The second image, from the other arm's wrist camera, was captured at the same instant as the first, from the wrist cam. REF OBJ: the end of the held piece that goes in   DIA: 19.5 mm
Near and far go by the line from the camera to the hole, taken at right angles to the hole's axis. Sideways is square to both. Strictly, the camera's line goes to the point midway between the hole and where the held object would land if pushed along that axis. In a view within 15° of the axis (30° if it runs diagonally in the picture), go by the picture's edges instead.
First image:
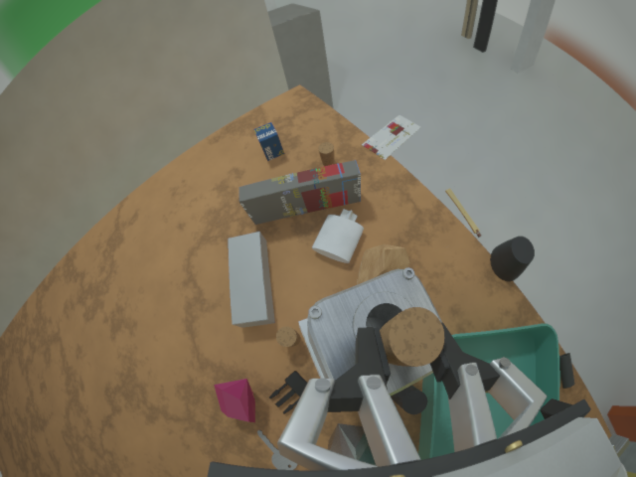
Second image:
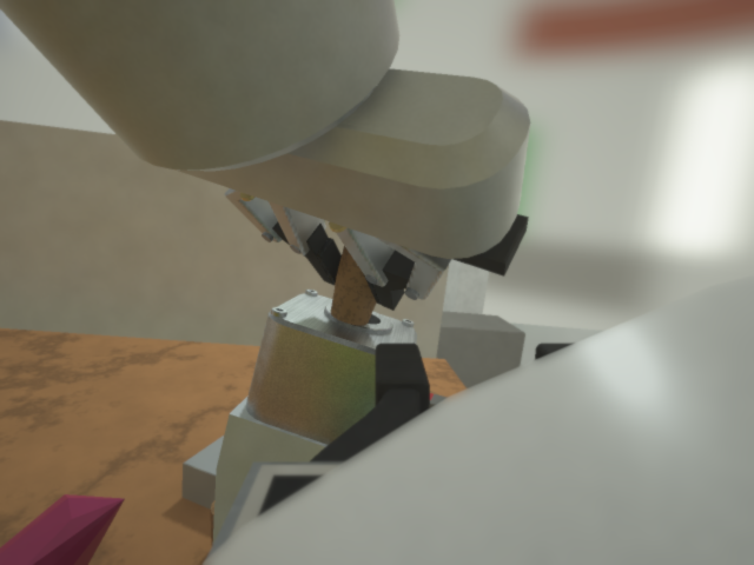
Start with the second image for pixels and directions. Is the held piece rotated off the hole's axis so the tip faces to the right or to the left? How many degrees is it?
Left, 1 degree

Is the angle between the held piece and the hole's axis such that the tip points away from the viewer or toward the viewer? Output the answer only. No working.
Away

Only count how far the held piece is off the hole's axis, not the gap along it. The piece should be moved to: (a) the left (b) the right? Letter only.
b

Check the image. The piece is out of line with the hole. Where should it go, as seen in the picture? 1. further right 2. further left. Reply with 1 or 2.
1

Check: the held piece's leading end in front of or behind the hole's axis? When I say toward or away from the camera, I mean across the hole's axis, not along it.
In front

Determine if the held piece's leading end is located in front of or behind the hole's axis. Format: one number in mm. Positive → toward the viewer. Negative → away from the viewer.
9
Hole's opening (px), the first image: (387, 323)
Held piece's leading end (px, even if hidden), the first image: (390, 344)
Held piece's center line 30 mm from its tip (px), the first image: (416, 336)
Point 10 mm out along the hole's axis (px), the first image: (393, 319)
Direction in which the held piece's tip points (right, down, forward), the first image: [-0.06, 0.45, 0.89]
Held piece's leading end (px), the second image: (349, 317)
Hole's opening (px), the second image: (359, 315)
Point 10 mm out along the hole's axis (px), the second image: (365, 294)
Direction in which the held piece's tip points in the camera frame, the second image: [-0.29, 0.93, 0.21]
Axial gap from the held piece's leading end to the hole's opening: 0 mm
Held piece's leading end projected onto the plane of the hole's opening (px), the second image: (348, 318)
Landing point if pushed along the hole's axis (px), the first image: (389, 344)
